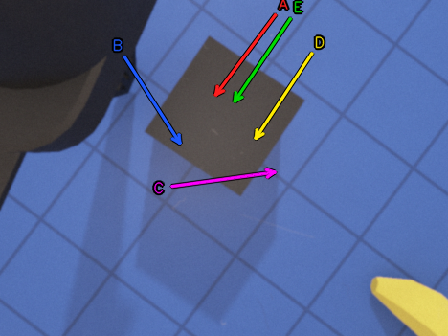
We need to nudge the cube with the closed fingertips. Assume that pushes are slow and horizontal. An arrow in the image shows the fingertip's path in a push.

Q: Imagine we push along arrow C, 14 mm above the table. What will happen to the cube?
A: It slides, and turns counterclockwise by about 35° (seen from above).

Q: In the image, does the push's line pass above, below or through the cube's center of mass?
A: Below it

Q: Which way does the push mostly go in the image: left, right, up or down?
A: right
